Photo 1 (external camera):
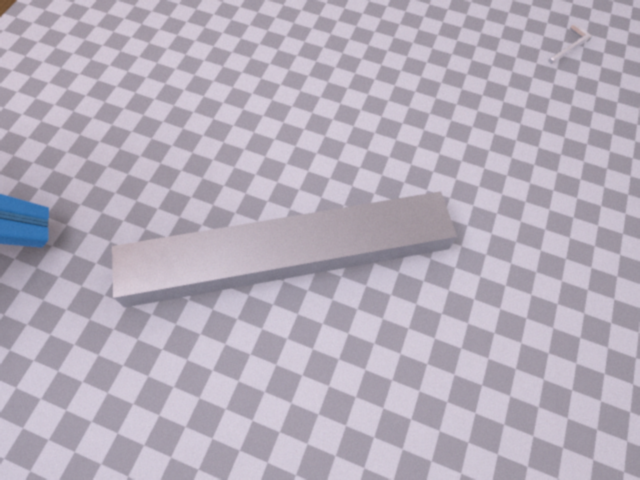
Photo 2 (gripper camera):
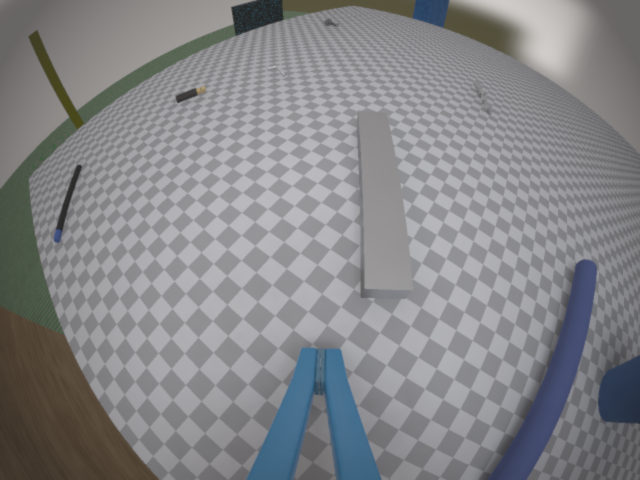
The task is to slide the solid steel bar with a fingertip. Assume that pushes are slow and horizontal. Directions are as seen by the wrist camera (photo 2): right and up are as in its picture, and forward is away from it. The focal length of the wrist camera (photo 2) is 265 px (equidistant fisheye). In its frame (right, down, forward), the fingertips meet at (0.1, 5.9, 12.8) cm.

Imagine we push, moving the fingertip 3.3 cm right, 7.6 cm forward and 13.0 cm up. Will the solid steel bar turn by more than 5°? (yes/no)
no
